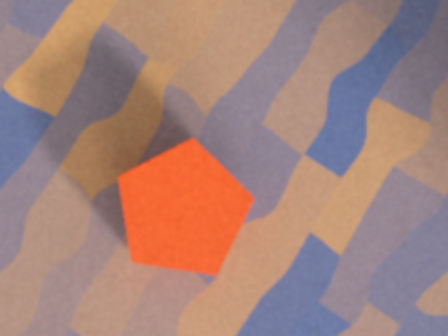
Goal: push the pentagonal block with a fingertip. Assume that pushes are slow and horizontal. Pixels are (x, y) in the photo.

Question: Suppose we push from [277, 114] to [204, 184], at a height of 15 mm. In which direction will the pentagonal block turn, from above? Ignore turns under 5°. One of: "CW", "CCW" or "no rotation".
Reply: no rotation
